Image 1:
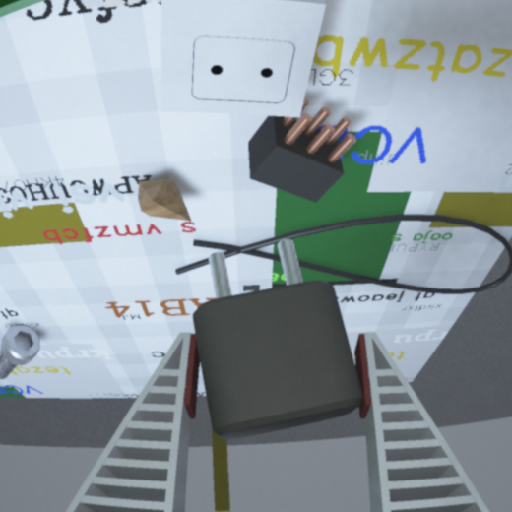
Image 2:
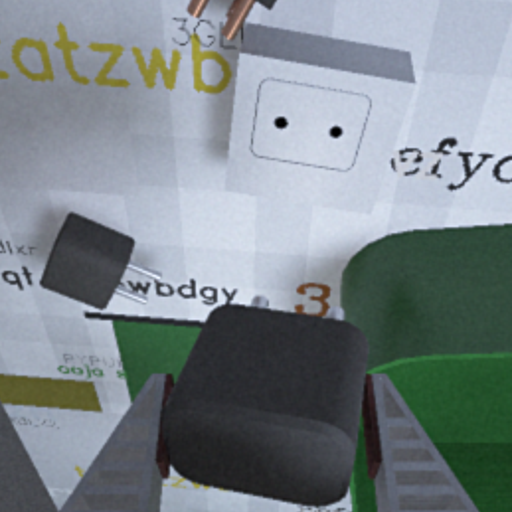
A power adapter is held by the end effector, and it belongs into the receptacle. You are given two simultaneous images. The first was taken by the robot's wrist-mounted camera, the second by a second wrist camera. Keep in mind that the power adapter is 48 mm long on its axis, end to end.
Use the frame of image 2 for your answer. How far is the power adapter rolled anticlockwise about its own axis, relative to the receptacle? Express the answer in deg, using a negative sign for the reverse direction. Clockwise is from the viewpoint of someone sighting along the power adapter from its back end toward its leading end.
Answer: +8

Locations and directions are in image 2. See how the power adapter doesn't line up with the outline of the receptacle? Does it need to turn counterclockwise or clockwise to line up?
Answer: clockwise

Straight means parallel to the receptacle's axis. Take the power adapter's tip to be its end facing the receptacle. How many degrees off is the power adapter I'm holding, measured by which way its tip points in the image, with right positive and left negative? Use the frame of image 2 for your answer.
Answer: 8°

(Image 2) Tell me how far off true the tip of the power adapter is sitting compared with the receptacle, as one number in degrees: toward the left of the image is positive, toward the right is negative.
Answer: -8°

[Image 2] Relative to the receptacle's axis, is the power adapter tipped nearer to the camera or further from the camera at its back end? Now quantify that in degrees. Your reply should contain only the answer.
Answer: 10° nearer

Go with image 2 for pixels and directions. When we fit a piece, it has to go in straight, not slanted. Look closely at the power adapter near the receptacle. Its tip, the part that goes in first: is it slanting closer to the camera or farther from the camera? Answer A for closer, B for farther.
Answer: B

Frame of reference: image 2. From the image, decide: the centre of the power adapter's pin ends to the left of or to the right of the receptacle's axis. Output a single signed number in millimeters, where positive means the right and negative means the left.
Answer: 0.0

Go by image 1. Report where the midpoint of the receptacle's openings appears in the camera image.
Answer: (241, 71)

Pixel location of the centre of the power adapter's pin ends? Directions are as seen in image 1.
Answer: (250, 248)

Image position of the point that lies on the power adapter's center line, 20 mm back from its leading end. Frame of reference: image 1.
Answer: (265, 317)

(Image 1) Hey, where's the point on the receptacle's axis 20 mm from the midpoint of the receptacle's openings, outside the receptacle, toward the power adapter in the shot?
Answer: (243, 102)

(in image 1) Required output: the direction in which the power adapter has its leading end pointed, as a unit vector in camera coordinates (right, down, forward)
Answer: [-0.21, -0.91, 0.37]

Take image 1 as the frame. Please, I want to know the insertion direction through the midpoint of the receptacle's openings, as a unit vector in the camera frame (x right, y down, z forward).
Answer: [-0.07, -0.85, 0.53]

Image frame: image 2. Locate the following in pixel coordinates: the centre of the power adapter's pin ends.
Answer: (298, 306)

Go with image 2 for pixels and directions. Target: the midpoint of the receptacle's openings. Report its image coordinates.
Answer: (308, 127)

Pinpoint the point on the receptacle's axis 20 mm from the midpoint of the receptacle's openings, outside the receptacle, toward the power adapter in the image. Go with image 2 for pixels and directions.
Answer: (306, 160)

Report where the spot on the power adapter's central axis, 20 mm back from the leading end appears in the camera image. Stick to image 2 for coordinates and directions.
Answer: (282, 360)

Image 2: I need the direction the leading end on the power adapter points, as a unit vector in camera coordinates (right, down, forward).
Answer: [0.21, -0.60, 0.77]

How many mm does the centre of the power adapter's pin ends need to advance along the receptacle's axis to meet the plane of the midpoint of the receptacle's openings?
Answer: 83.2 mm

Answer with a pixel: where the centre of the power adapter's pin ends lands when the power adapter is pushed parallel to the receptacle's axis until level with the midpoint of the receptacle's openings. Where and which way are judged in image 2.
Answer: (308, 127)

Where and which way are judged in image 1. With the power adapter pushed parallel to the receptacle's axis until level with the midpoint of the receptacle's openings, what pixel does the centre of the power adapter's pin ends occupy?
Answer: (241, 71)

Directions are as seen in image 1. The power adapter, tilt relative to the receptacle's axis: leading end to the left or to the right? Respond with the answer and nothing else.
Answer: Left
